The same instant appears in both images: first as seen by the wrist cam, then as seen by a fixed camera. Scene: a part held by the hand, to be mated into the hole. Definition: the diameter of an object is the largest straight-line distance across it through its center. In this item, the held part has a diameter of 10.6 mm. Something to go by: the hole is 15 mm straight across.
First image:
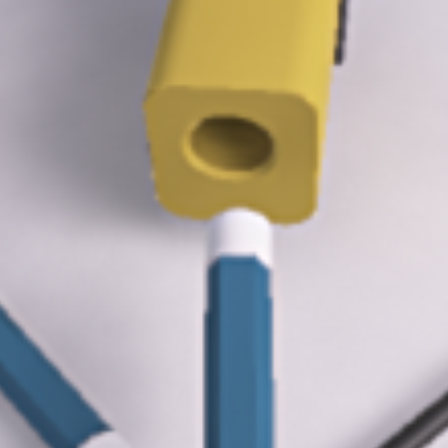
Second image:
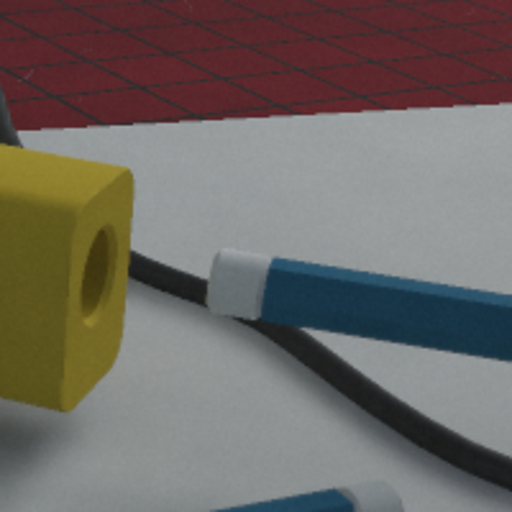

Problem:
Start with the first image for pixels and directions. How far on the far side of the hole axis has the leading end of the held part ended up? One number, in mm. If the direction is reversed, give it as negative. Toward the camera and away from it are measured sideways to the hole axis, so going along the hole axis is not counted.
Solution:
-2.1

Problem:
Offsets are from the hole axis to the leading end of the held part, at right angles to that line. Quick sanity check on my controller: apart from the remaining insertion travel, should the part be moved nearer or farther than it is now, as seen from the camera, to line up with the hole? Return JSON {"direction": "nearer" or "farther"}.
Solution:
{"direction": "farther"}

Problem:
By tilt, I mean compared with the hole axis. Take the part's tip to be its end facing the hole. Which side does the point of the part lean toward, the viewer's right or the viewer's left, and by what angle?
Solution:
The viewer's left, 7°

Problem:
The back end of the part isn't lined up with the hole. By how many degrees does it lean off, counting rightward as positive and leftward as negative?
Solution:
+7°

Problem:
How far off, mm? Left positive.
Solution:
-3.4 mm

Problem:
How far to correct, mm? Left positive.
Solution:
3.4 mm
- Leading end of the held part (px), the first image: (237, 225)
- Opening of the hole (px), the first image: (230, 149)
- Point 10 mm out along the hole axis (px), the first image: (223, 192)
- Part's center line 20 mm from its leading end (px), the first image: (238, 327)
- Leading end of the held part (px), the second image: (212, 279)
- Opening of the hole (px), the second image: (99, 275)
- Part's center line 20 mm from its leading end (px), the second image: (332, 299)
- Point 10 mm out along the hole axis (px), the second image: (156, 286)
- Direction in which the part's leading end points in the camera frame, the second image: [-0.97, -0.19, 0.17]
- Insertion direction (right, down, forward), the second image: [-0.93, -0.23, 0.28]
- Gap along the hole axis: 18.3 mm
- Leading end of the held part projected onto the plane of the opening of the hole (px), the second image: (107, 259)
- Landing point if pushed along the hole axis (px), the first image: (250, 144)

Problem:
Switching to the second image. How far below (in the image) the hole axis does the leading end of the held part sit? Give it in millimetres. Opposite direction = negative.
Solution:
-2.9
